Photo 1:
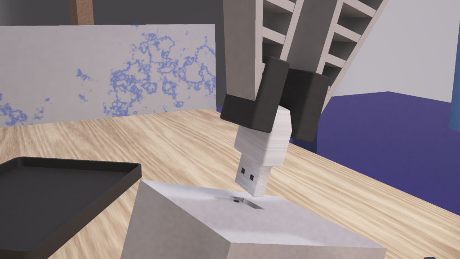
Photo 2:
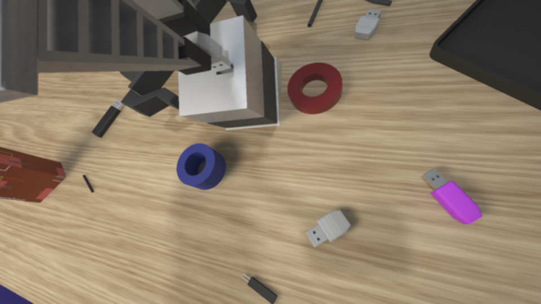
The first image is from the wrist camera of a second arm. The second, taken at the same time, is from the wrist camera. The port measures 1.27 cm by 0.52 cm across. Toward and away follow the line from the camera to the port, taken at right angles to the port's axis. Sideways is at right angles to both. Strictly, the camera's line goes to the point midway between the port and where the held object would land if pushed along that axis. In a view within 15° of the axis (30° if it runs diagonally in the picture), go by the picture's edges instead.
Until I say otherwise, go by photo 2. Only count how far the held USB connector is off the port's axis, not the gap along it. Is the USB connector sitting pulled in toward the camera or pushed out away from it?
Pulled in toward the camera, 1.3 mm.
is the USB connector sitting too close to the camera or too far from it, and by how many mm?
too close to the camera, 1.3 mm
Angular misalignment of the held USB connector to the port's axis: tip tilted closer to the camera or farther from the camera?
Closer
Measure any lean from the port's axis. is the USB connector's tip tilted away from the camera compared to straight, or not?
no
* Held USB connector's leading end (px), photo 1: (248, 189)
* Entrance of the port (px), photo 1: (248, 202)
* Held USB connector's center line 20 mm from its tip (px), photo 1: (262, 134)
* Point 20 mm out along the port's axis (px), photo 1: (263, 146)
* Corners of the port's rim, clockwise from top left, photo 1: (232, 196), (243, 197), (265, 209), (254, 208)
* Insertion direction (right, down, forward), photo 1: [-0.25, 0.97, 0.05]
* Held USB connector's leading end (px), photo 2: (223, 67)
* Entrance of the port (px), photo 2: (224, 69)
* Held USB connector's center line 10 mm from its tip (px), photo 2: (213, 59)
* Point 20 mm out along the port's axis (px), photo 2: (208, 57)
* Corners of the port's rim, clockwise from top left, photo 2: (215, 67), (232, 64), (233, 72), (216, 75)
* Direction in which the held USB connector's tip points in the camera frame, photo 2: [0.46, 0.16, 0.87]
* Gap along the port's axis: 4.4 mm
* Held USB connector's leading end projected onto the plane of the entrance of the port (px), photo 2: (226, 69)
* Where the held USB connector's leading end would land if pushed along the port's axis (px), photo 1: (245, 201)
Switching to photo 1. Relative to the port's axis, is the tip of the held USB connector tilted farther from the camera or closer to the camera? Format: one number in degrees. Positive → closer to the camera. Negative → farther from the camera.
-12
